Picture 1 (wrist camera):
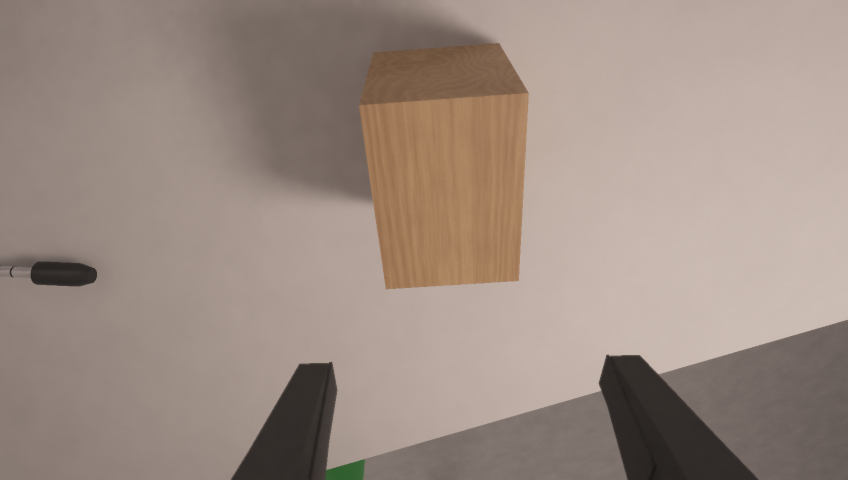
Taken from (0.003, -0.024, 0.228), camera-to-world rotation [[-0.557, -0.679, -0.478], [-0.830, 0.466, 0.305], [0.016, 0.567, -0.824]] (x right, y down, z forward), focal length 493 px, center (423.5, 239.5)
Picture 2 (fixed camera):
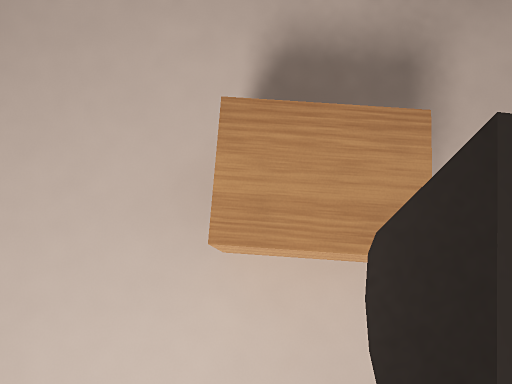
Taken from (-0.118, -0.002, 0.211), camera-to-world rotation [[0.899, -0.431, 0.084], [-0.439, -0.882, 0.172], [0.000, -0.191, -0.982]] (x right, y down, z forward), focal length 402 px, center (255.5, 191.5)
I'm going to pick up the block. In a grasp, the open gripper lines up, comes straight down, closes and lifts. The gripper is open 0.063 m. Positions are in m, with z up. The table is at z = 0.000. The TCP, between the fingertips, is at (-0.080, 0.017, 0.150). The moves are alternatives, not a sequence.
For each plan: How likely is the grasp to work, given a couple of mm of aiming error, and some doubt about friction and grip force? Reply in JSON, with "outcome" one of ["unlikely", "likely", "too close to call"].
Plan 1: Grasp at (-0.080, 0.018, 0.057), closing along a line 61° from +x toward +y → {"outcome": "likely"}
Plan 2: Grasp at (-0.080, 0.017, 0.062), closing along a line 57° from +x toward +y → {"outcome": "likely"}
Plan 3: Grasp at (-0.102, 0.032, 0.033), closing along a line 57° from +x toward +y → {"outcome": "likely"}
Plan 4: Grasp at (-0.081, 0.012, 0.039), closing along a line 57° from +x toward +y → {"outcome": "too close to call"}
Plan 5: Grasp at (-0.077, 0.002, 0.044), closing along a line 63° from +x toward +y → {"outcome": "unlikely"}
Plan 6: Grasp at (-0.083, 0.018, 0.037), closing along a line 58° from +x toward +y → {"outcome": "likely"}
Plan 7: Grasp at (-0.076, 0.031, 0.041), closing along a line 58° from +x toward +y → {"outcome": "unlikely"}
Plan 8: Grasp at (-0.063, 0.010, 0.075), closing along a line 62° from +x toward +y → {"outcome": "unlikely"}
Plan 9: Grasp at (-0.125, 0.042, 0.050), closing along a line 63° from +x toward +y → {"outcome": "unlikely"}
